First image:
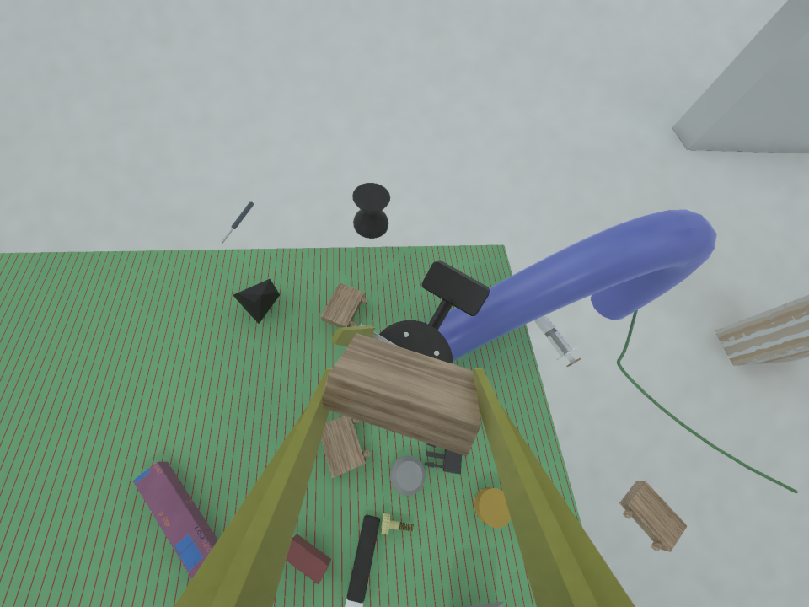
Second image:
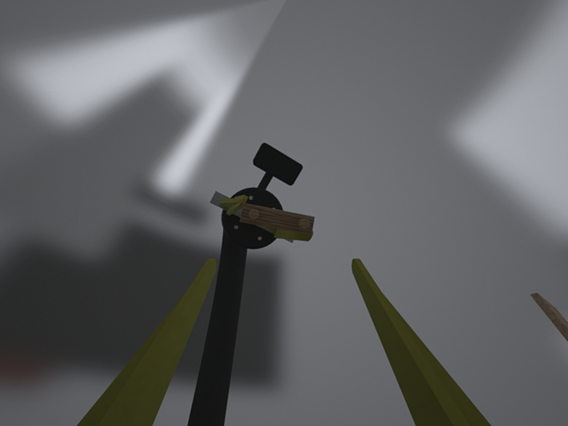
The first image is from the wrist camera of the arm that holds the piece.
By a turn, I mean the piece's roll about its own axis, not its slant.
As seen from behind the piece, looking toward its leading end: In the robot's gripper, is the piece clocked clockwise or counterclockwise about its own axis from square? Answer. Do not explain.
Clockwise

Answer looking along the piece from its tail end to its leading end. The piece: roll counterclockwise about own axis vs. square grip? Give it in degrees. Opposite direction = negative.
-16

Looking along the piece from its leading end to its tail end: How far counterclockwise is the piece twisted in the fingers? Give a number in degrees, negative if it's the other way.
16

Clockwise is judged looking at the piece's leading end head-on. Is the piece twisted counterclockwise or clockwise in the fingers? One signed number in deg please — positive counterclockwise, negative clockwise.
16
